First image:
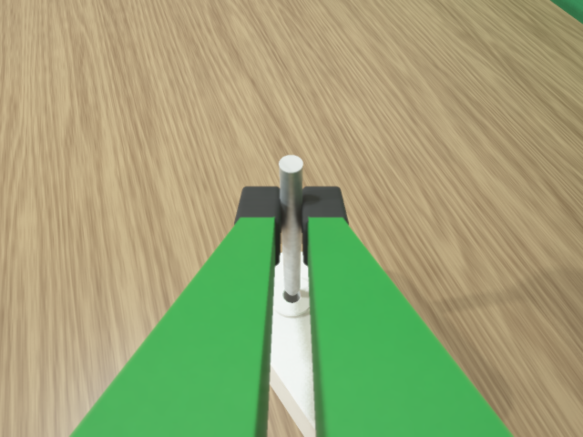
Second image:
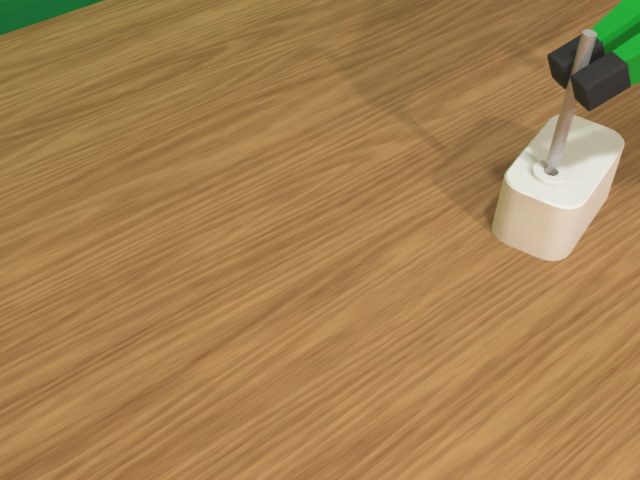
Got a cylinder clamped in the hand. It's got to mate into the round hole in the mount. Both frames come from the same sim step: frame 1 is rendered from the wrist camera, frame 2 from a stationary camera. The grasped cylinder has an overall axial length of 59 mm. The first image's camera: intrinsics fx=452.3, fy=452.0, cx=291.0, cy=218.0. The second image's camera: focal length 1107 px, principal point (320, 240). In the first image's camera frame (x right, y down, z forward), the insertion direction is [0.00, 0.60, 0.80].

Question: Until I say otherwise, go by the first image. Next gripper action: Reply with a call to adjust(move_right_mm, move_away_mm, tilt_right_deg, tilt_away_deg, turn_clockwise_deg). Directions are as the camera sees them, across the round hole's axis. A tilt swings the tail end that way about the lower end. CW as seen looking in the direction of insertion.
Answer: adjust(-0.1, -0.1, 0, 0, 0)
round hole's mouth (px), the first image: (292, 294)
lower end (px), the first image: (292, 291)
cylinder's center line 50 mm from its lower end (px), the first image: (291, 189)
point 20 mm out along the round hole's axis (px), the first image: (291, 262)
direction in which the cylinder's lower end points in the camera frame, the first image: [0.01, 0.60, 0.80]
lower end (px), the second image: (552, 166)
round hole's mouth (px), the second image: (550, 170)
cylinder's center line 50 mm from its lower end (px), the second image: (583, 54)
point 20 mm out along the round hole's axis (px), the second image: (562, 128)
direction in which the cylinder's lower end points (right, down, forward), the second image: [-0.09, 0.76, 0.65]
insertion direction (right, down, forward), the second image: [-0.09, 0.76, 0.64]
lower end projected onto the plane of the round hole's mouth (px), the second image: (550, 170)
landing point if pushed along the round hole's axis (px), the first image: (292, 294)
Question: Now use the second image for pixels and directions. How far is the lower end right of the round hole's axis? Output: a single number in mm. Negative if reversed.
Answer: 0
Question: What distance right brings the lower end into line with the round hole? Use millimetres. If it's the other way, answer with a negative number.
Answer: 0
